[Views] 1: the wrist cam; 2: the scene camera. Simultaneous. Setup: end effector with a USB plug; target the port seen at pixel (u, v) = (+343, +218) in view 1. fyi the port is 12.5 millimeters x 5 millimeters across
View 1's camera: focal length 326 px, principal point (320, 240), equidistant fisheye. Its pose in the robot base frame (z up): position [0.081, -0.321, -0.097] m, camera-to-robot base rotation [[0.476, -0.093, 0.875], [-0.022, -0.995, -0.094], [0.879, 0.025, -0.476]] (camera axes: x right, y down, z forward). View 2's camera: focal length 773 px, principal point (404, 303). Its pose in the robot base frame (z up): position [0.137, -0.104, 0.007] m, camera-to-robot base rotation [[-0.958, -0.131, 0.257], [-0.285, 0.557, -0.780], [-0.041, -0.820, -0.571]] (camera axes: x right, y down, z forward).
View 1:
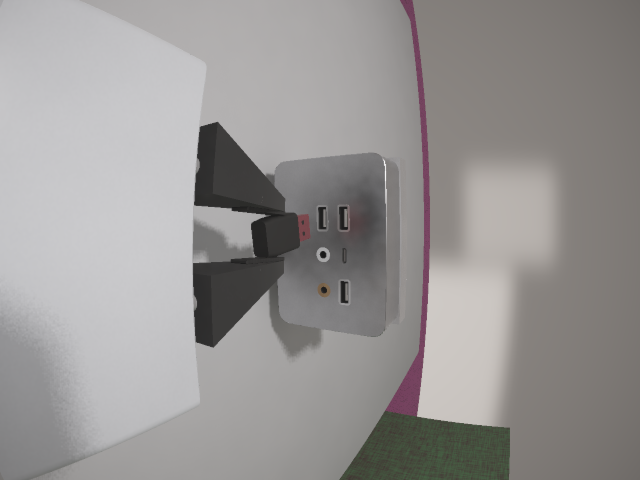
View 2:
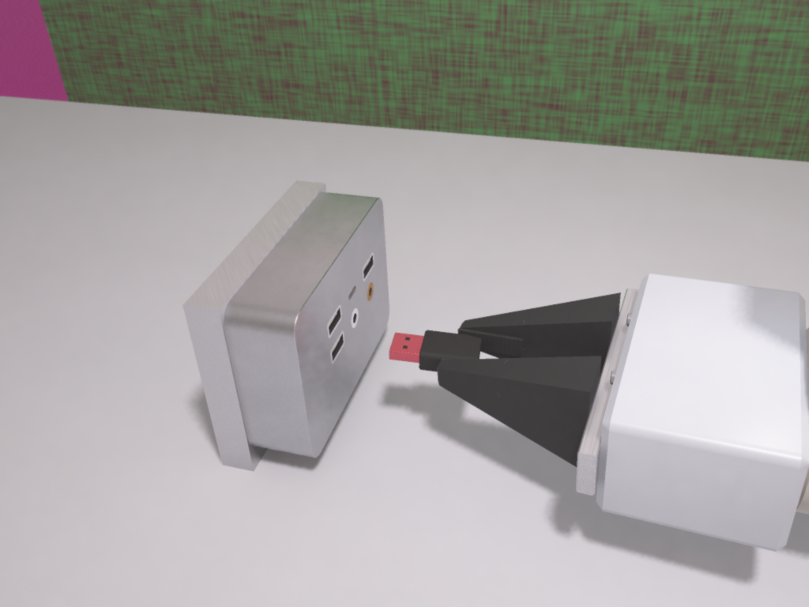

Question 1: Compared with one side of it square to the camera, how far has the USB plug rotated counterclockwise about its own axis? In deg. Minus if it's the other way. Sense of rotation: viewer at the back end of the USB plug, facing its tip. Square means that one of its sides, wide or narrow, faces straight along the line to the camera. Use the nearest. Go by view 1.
-14
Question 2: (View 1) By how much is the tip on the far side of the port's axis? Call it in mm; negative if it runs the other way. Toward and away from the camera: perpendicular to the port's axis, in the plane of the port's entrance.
10.5
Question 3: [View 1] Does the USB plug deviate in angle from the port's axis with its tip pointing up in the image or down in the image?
Up
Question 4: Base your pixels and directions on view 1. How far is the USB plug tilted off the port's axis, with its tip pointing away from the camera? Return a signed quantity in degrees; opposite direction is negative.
-4
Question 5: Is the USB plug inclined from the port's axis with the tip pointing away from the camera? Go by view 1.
No
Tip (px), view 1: (306, 226)
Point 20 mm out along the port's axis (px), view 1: (326, 219)
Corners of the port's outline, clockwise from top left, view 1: (339, 206), (347, 206), (348, 229), (339, 229)
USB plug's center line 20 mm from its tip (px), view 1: (280, 233)
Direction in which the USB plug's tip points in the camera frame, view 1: [0.52, -0.20, 0.83]
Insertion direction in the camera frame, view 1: [0.48, -0.09, 0.87]
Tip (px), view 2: (392, 345)
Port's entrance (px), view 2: (334, 321)
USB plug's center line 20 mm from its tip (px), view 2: (442, 351)
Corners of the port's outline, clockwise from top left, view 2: (339, 307), (340, 317), (329, 335), (328, 325)
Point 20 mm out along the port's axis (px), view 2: (383, 328)
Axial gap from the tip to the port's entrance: 21.8 mm
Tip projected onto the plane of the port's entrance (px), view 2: (339, 337)
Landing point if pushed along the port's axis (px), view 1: (326, 223)
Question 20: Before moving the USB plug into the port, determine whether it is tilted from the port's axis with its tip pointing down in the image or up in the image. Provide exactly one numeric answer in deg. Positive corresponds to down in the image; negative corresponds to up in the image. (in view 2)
1
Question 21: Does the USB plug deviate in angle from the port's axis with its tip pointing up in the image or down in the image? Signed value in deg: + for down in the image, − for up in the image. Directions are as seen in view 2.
1
